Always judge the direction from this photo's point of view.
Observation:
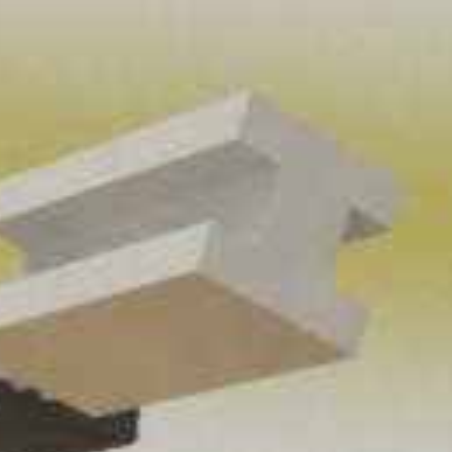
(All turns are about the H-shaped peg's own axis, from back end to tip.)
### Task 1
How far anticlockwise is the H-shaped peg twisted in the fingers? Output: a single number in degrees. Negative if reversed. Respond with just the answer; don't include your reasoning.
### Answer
-15
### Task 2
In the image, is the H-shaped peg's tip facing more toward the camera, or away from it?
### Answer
Toward
